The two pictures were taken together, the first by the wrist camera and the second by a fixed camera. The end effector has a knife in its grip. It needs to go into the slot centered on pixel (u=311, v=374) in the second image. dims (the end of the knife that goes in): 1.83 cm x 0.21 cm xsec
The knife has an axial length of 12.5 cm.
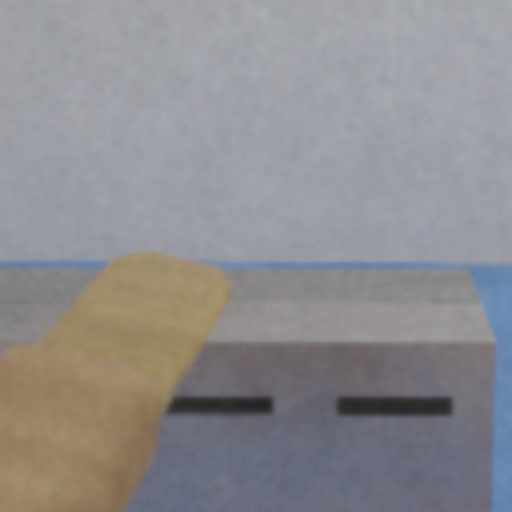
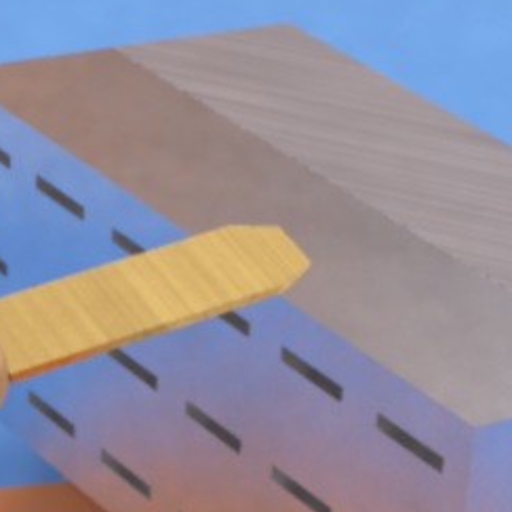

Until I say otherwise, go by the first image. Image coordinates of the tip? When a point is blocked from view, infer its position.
(183, 262)
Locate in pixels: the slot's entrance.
(215, 405)
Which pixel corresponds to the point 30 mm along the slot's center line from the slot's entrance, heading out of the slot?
(188, 453)
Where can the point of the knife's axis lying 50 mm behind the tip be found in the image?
(100, 376)
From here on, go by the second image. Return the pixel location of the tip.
(294, 246)
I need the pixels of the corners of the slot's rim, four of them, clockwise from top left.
(281, 345), (343, 387), (341, 403), (280, 360)
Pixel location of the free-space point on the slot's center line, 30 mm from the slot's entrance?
(169, 406)
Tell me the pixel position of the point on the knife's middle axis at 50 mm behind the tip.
(37, 329)
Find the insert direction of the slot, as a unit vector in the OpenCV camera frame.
[0.79, -0.22, 0.57]
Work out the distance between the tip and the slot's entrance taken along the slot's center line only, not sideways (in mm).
3 mm
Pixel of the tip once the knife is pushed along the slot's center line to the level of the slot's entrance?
(310, 243)
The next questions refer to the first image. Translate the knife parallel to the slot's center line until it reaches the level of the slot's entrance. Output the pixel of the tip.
(187, 259)
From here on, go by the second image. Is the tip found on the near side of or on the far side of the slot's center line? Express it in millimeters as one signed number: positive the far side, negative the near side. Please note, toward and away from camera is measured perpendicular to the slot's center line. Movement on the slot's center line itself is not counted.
-9
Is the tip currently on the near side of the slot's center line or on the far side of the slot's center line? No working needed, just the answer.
Near side
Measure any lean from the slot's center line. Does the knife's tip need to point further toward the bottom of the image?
Yes
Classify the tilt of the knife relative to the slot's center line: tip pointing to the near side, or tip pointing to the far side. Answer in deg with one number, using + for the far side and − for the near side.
-7.8
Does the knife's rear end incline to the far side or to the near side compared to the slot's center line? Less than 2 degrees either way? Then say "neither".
Far side
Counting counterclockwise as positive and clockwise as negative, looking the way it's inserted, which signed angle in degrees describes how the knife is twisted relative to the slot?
-12.3°
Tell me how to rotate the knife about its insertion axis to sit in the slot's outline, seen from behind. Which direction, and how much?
Counterclockwise, 12.3 degrees
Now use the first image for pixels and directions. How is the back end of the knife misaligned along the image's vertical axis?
Tilted down
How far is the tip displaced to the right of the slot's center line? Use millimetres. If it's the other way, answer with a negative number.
-3
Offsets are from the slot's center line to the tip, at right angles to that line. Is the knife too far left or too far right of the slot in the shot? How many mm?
Left, 3 mm
